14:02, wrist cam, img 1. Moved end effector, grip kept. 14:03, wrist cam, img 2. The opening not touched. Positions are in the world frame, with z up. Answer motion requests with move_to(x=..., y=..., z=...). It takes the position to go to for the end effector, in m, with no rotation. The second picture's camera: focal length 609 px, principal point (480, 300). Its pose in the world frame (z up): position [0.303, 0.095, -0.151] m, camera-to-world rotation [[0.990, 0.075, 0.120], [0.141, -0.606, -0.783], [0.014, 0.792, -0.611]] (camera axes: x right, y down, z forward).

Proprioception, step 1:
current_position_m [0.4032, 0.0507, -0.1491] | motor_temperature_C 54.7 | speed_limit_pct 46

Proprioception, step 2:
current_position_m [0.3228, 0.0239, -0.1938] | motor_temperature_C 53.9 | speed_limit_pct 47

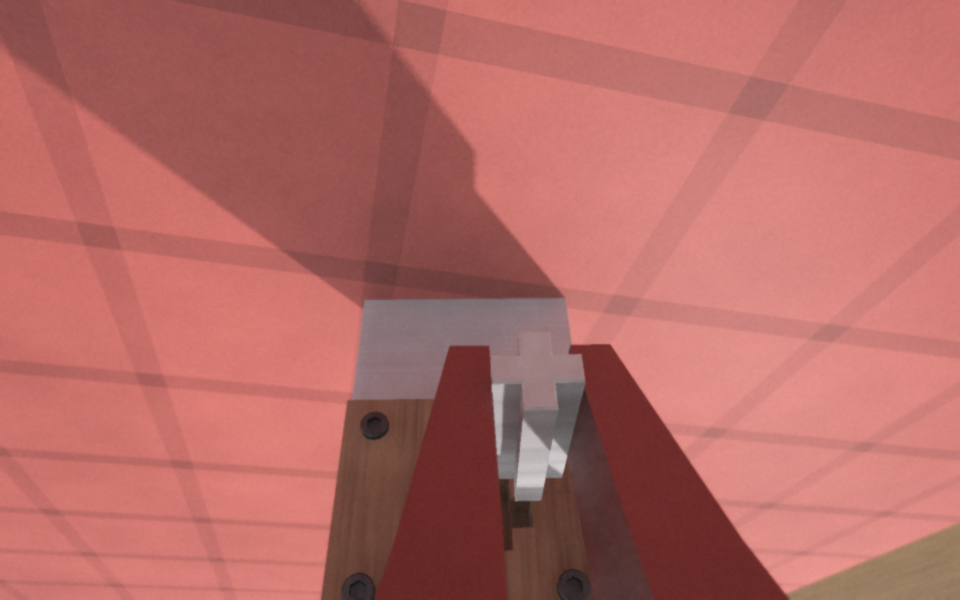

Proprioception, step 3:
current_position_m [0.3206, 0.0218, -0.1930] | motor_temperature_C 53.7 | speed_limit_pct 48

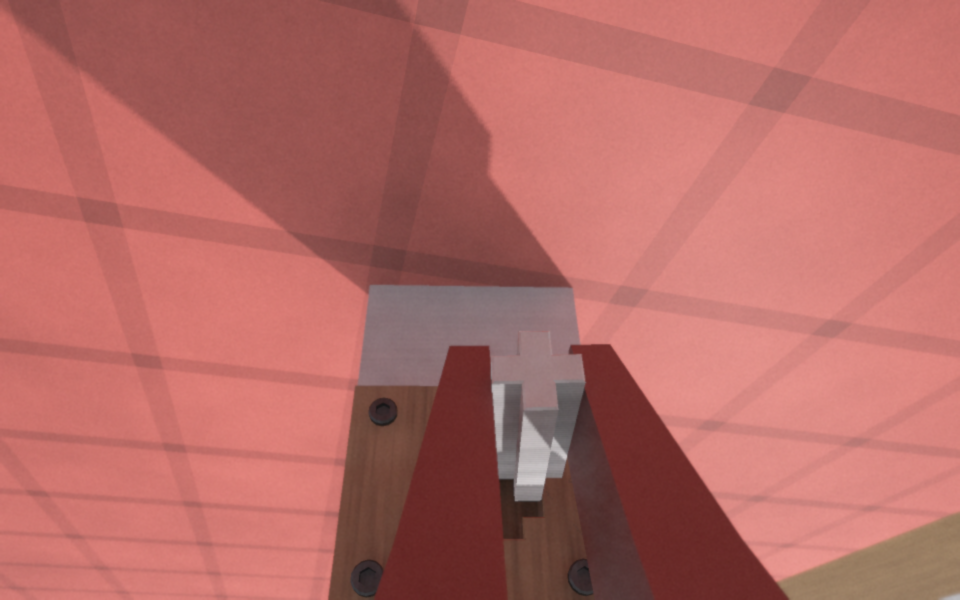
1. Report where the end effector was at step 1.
[0.4032, 0.0507, -0.1491]
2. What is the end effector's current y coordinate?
0.0218 m
